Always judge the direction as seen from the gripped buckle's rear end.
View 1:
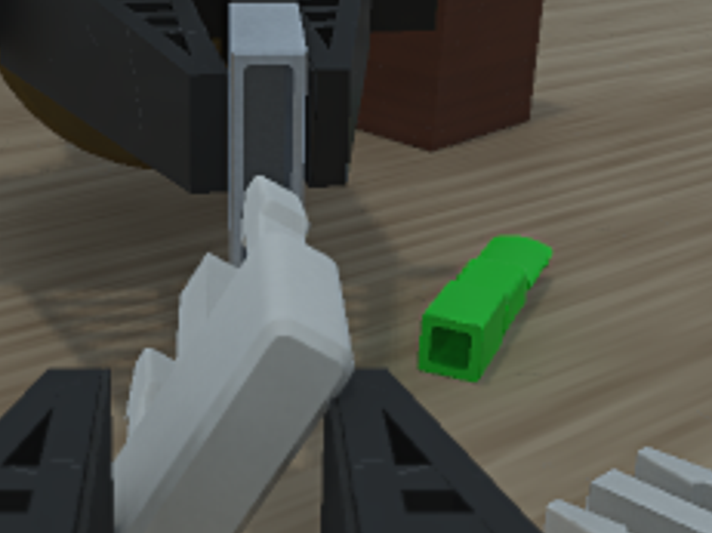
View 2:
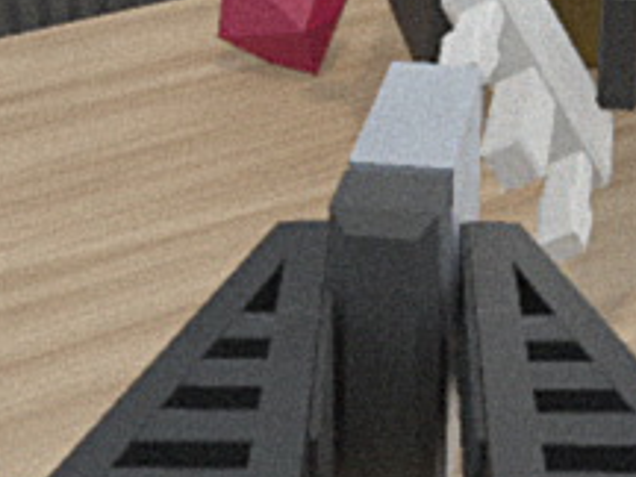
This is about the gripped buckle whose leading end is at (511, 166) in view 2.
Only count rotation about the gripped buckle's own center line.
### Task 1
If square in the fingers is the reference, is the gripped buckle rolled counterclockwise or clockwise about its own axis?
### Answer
clockwise
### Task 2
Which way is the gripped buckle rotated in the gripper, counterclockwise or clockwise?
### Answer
clockwise
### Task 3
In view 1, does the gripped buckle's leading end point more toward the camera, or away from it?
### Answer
away
